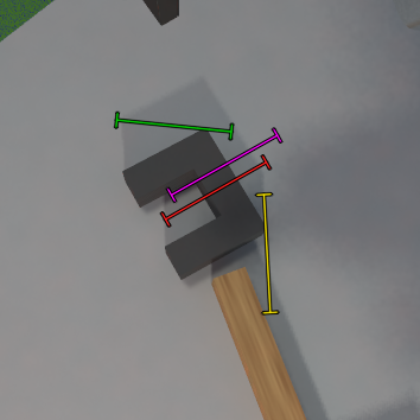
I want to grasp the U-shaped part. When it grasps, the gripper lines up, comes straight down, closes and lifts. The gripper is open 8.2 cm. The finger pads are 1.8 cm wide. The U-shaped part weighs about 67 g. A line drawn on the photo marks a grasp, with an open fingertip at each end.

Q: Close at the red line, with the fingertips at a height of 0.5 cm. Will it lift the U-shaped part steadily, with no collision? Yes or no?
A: Yes
